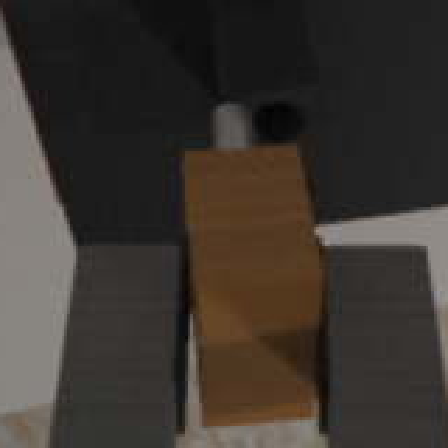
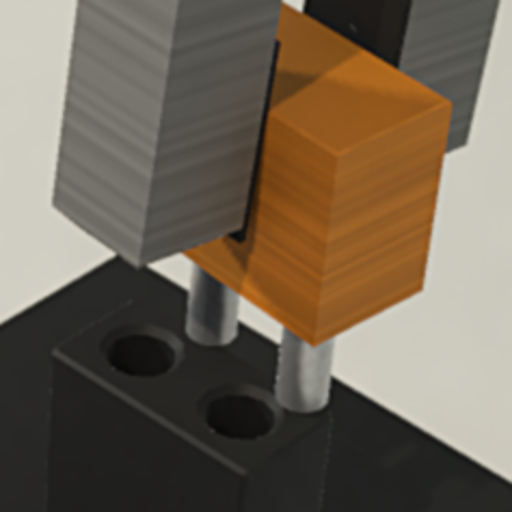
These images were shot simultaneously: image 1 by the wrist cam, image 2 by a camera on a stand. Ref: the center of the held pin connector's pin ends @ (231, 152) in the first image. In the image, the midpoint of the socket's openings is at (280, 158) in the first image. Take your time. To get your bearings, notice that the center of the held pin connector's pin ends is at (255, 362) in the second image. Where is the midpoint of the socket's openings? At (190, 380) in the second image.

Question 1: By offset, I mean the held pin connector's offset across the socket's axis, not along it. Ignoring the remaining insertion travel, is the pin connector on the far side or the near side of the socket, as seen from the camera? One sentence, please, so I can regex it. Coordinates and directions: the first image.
It is on the near side.

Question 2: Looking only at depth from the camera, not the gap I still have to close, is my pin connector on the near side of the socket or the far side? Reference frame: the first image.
It's on the near side.

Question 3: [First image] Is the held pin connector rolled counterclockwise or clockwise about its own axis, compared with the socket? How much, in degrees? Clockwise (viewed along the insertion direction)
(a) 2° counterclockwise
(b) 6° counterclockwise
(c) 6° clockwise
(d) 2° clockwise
c

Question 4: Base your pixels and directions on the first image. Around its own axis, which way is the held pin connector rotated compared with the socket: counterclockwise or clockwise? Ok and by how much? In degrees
clockwise, 6°

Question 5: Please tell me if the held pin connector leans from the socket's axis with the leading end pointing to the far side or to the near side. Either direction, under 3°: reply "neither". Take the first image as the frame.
neither

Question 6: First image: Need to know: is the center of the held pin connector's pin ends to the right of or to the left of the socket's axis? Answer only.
left

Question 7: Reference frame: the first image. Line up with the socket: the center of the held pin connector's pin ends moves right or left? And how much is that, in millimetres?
right, 6.1 mm
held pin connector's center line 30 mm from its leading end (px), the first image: (256, 339)
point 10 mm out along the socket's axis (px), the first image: (290, 214)
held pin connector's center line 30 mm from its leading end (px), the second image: (286, 84)
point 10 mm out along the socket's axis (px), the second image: (198, 292)
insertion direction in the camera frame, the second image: [0.01, 0.77, 0.64]
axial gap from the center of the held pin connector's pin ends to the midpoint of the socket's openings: 0.1 mm
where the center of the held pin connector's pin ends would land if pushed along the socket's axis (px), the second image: (255, 363)
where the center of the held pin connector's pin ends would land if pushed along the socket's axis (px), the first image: (231, 152)

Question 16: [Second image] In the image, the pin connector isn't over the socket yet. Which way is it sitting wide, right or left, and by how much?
Right, 5.7 mm

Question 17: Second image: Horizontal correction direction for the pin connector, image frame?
left
